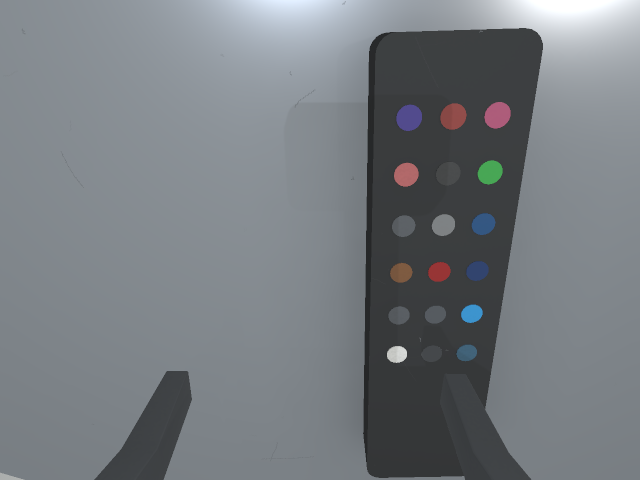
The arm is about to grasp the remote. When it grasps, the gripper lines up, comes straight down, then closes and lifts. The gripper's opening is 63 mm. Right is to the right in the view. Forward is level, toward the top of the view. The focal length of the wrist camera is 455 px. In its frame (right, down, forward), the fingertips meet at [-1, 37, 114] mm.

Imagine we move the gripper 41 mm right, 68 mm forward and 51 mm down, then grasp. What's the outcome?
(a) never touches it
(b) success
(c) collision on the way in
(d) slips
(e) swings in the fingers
b

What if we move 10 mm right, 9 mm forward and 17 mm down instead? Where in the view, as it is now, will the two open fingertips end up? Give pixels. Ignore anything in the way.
[237, 317] and [465, 319]

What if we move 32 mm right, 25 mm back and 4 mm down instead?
[317, 445] and [540, 447]

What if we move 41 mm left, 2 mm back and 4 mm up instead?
[16, 404] and [275, 406]
